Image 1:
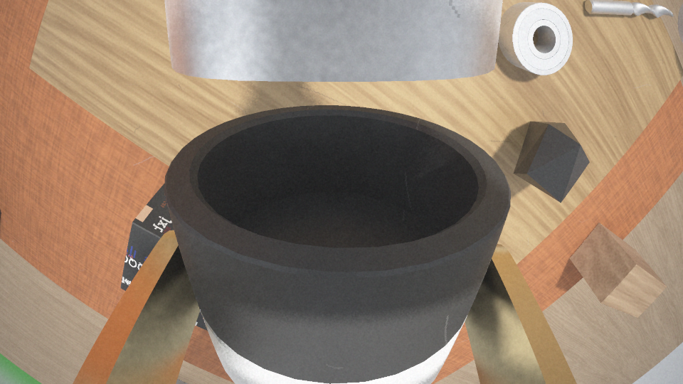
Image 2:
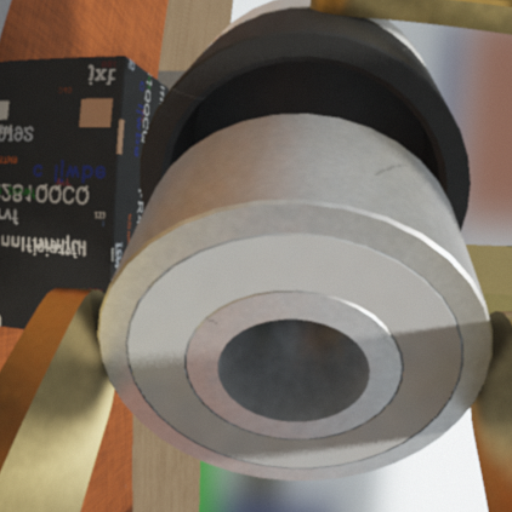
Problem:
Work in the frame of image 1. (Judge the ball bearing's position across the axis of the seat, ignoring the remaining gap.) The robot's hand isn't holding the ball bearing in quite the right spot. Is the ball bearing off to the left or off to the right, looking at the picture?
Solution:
It's off to the left.
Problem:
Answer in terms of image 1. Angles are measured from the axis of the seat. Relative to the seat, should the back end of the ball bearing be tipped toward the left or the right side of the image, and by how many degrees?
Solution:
Toward the right side, 2 degrees
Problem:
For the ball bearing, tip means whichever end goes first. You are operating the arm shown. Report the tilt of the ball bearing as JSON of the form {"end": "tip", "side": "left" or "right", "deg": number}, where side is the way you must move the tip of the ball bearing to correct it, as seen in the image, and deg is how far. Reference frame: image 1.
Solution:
{"end": "tip", "side": "left", "deg": 2}
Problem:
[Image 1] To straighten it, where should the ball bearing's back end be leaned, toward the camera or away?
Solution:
It should be leaned away from the camera.
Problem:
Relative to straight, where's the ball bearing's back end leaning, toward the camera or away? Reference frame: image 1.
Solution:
It's leaning toward the camera.
